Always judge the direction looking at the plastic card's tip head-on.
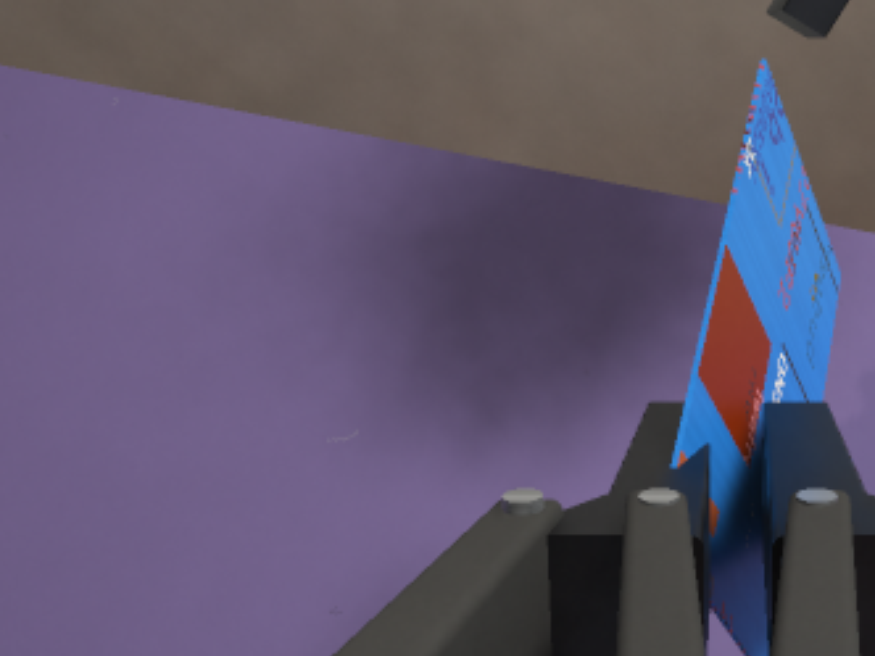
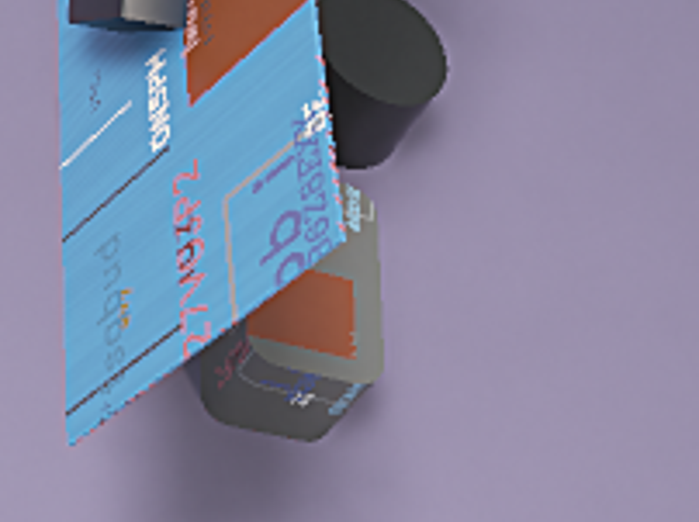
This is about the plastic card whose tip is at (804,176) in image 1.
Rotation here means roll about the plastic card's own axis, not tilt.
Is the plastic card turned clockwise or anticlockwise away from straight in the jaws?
clockwise
